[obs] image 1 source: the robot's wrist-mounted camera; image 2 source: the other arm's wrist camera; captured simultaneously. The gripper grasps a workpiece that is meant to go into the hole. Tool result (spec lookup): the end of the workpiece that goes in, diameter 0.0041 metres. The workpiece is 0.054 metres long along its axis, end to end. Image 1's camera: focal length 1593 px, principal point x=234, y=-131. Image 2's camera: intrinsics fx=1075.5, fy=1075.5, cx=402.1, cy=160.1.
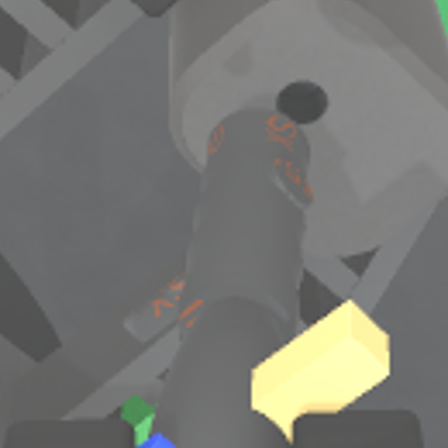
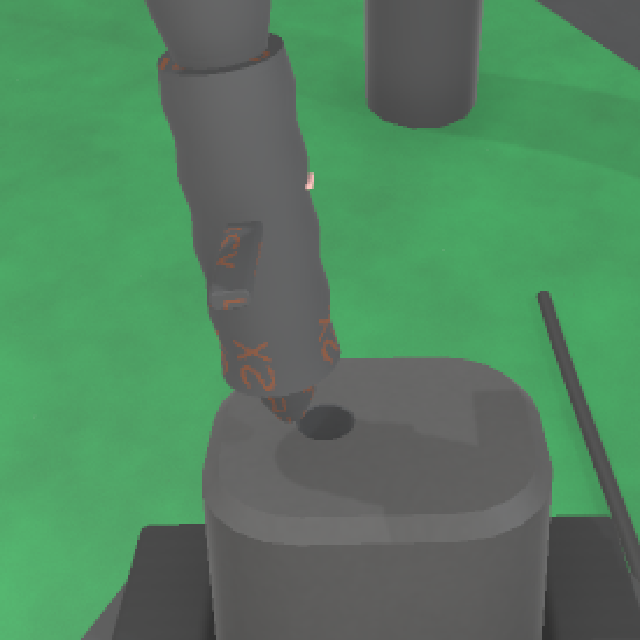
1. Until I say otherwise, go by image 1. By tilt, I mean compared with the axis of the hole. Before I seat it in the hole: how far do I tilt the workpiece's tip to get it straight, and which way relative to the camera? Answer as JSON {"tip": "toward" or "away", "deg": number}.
{"tip": "toward", "deg": 4}

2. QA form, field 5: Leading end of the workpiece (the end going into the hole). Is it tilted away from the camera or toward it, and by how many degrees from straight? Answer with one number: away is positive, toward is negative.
4°

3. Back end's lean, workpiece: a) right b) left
b

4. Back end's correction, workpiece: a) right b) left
a
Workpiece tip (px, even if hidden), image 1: x=262, y=124
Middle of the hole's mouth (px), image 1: x=302, y=103
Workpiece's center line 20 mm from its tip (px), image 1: x=244, y=262
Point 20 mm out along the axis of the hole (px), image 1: x=320, y=247
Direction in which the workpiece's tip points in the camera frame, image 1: [0.08, -0.35, 0.93]
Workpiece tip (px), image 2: x=292, y=412
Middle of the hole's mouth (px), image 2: x=325, y=421
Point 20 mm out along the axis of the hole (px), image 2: x=317, y=184
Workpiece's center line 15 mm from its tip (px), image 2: x=257, y=236
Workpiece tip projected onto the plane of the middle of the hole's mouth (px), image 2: x=293, y=444
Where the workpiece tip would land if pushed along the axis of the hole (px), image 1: x=260, y=106
